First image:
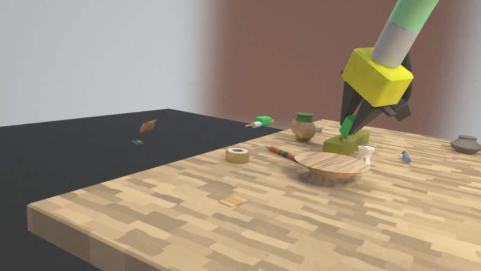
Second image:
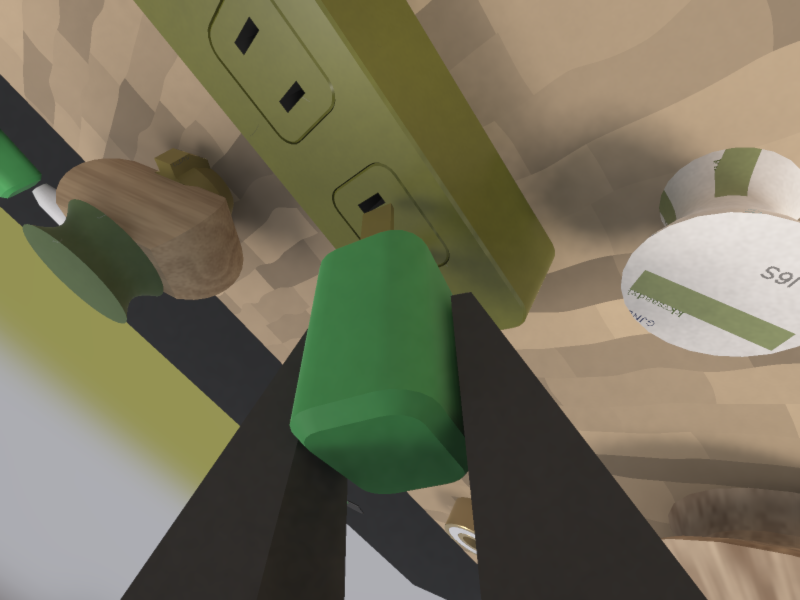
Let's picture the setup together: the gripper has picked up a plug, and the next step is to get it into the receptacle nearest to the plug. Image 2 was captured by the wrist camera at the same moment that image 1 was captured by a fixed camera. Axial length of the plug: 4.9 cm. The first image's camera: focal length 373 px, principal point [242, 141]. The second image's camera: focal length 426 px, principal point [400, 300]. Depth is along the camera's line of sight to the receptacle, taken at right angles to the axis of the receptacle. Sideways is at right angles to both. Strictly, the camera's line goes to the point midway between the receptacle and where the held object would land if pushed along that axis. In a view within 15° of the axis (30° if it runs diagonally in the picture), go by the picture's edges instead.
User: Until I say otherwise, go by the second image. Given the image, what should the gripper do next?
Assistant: Tilt the plug's back end 23.3° to the left and 18.6° away from the viewer, pivoting on its tip. Twist it 17.2° anticlockwise, as seen from its back end. Shift the plug 1 mm to the left and 3 mm away from the viewer. Then push it straight in.

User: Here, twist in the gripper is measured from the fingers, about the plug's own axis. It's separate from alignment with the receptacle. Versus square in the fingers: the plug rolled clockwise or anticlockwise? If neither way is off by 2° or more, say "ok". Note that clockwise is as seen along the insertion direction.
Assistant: Anticlockwise
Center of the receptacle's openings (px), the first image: [340, 140]
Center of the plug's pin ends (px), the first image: [342, 139]
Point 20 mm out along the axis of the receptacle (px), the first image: [342, 129]
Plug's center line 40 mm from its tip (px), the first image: [351, 122]
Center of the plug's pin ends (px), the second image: [392, 233]
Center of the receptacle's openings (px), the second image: [388, 227]
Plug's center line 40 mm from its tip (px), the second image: [390, 399]
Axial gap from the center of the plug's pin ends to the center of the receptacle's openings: 3 mm
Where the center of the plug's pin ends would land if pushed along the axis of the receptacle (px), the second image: [399, 225]
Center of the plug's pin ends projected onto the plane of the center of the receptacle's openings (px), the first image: [342, 141]
